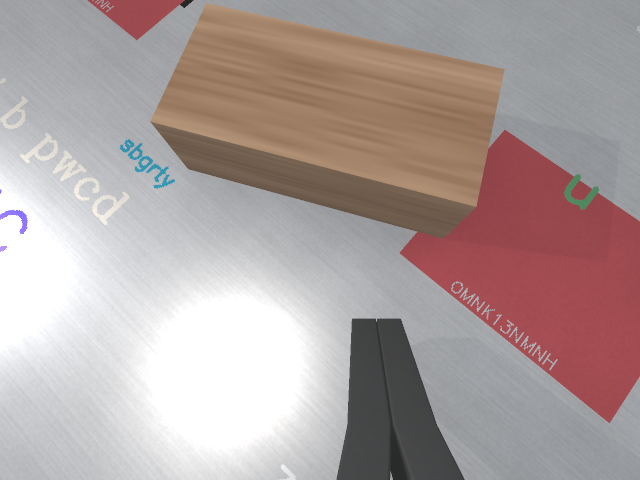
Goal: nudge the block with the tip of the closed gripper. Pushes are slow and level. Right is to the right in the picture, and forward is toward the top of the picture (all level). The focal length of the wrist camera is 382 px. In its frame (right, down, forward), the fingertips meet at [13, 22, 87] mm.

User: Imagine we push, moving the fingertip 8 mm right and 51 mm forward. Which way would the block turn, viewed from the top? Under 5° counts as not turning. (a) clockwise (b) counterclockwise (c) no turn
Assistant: b
